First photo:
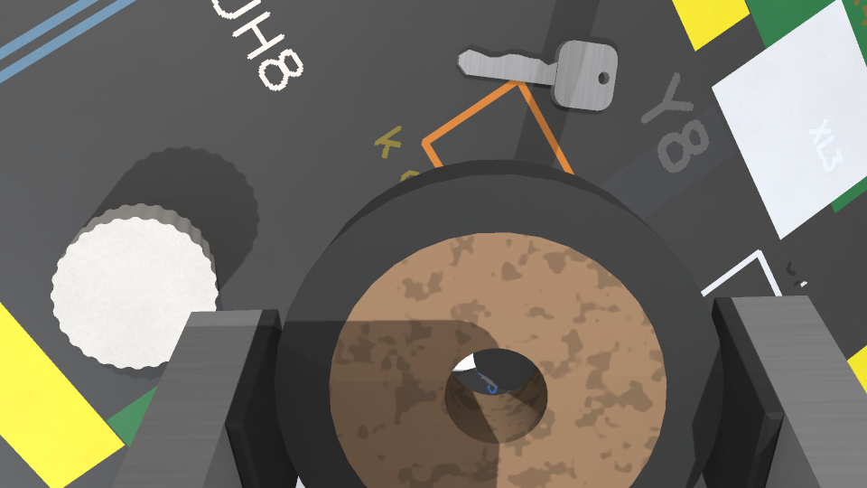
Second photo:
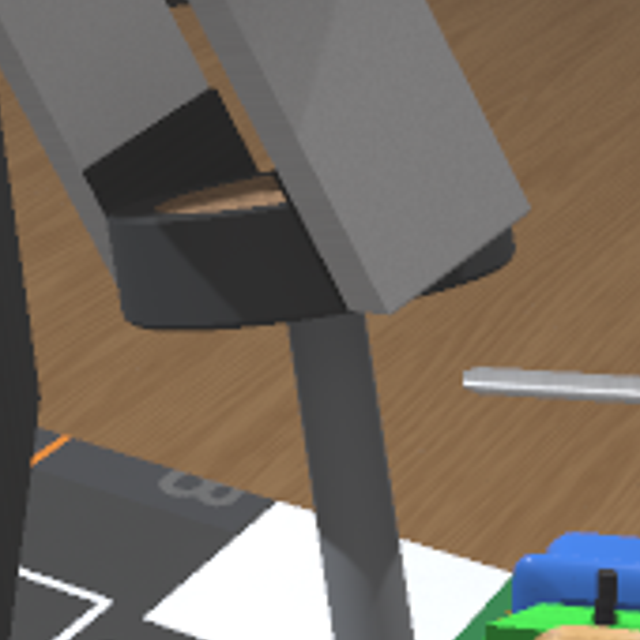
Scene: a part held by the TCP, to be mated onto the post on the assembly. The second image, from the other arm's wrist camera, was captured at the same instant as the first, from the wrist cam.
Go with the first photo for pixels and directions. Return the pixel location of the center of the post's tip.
(510, 354)

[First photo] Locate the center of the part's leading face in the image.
(492, 353)

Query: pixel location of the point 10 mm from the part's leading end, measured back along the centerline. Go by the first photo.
(495, 387)

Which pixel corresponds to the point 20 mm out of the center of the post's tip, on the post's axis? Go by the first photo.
(505, 416)

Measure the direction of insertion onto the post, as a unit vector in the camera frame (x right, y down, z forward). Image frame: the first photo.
[0.12, -0.17, 0.98]

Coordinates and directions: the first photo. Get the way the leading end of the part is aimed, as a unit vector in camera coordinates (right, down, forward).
[0.05, -0.24, 0.97]

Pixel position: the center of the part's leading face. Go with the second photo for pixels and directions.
(319, 287)

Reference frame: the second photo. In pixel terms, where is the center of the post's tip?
(324, 309)

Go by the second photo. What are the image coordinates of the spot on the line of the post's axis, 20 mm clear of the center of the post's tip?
(299, 140)

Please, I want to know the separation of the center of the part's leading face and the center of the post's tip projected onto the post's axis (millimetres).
2.5 mm

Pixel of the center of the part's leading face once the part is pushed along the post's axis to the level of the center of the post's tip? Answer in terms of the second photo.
(322, 308)

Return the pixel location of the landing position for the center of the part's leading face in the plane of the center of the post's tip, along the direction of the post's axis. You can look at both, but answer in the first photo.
(493, 347)

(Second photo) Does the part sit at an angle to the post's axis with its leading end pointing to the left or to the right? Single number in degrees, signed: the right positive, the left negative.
1

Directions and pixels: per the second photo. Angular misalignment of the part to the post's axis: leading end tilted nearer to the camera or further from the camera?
further

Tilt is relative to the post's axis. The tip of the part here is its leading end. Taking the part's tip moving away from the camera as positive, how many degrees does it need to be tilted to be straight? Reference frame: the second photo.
-5°

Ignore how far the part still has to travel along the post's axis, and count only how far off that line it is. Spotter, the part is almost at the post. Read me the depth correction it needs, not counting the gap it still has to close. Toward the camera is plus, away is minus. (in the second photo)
+2.3 mm

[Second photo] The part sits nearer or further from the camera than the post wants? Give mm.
Further, 2.3 mm.

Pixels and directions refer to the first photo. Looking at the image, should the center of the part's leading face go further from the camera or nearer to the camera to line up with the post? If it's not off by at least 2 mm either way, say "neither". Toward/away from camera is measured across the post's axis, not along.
neither
